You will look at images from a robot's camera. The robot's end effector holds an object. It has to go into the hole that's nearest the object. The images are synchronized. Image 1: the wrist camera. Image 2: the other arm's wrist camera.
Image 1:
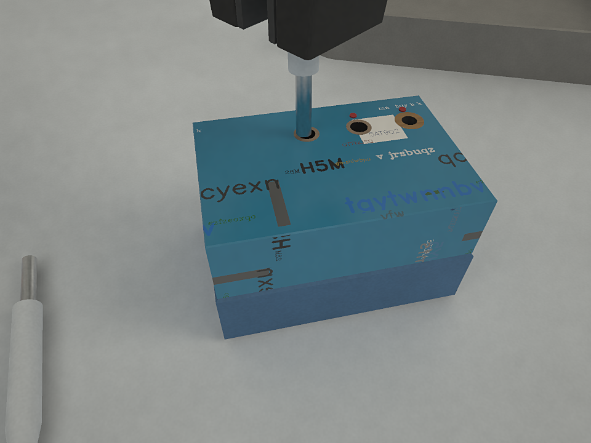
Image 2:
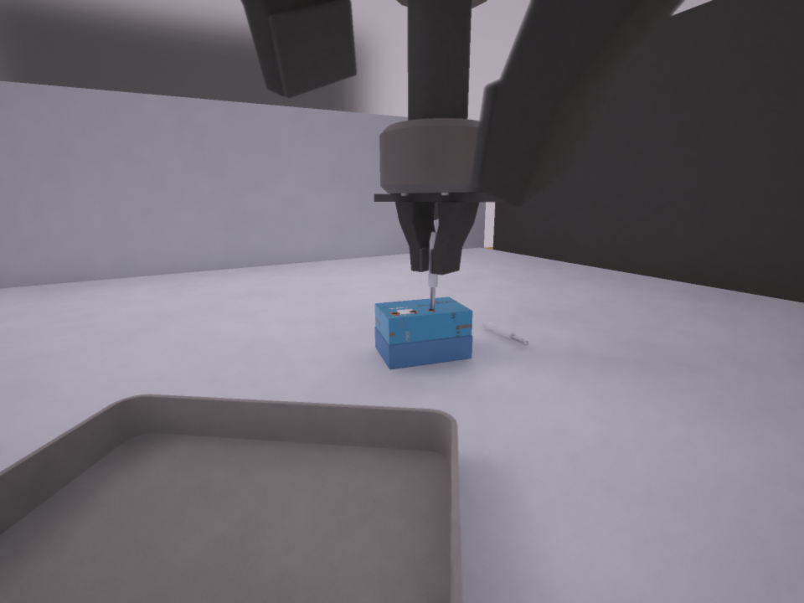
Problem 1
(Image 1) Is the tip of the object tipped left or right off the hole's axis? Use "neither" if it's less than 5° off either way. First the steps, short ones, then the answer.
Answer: Tip at (303, 134)
10 mm back along its center line: (303, 100)
If it were straight, that would be at (304, 101)
The difference has a component of 0.9 px left
At about 4.11 px/mm, that's 0.9 / 4.11 = 0.2 mm
Its rear end leans asin(0.2 / 10) = 1° that way, so its tip points right
Final answer: neither
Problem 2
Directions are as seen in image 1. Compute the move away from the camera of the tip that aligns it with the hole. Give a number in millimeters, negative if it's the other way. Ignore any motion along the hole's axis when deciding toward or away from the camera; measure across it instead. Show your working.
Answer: Image 1: tip at (303, 134), hole at (306, 133)
Image 2: tip at (432, 309), hole at (431, 309)
Let g be the gap along the axis, d the offset away from image 1's camera, and s the offset to the right in image 1
s ≈ -0.7 mm
In image 1 it looks -0.3 mm out along the axis: 0.81 g + 0.59 d = -0.3
In image 2 it looks 0.4 mm out along the axis: 0.96 g - 0.28 d - 0.03 s = 0.4
Solving: g = 0.2 mm, d = -0.8 mm
Final answer: 0.8
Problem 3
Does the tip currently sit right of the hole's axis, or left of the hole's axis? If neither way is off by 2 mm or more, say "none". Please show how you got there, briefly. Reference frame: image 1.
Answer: Tip at (303, 134), hole at (306, 133)
Gap along the axis ≈ 0.2 mm
Pushed straight in, it lands at (303, 135)
Its miss has a component of 2.7 px left
Scale that way ≈ 3.83 px/mm
Offset = 2.7 / 3.83 = 0.7 mm
Final answer: none
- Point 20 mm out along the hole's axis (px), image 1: (308, 61)
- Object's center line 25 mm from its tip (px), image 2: (433, 277)
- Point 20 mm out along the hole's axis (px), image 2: (431, 284)
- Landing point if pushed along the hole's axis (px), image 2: (432, 309)
